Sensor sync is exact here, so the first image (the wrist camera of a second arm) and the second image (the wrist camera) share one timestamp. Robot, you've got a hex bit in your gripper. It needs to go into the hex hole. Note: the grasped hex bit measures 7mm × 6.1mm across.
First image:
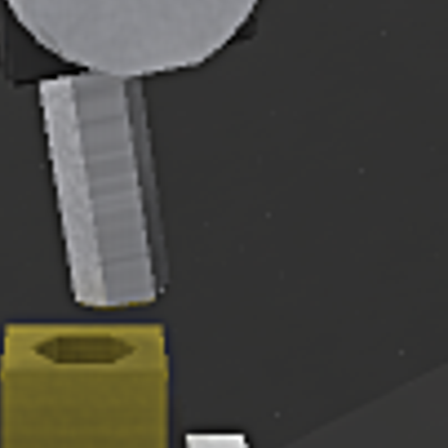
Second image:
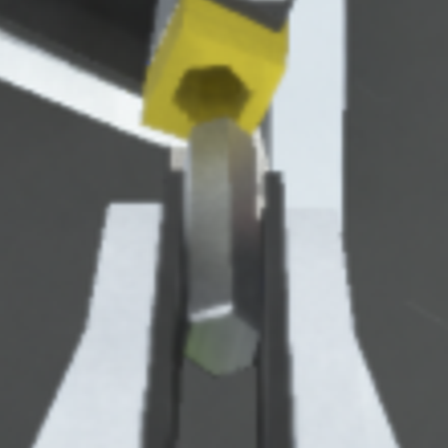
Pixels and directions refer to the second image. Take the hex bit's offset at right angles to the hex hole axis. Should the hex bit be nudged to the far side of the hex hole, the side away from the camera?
No

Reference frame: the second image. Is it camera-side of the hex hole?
No.

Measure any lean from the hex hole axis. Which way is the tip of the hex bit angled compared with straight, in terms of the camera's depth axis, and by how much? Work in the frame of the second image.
Away from the camera, 9°

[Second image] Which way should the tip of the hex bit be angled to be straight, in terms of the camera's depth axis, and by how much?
Toward the camera, 9°

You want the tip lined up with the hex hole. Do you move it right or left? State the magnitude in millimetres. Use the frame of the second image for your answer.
1.1 mm left

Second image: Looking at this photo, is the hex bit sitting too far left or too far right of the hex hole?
It's sitting too far right.

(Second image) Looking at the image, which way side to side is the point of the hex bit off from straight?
Left

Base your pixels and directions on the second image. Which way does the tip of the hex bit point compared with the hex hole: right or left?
Left
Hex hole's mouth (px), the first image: (84, 347)
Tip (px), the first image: (124, 297)
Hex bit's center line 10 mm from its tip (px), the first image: (102, 161)
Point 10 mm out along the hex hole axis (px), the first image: (84, 211)
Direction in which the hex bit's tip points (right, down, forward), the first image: [0.16, 0.91, 0.39]
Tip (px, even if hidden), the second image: (219, 147)
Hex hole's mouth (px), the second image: (212, 97)
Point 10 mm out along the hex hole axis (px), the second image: (205, 160)
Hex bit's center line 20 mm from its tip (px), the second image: (221, 258)
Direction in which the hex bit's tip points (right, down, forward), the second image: [0.00, -0.54, 0.84]
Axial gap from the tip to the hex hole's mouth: 3.2 mm
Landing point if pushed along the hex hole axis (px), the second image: (221, 127)
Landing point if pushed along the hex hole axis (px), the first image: (123, 338)
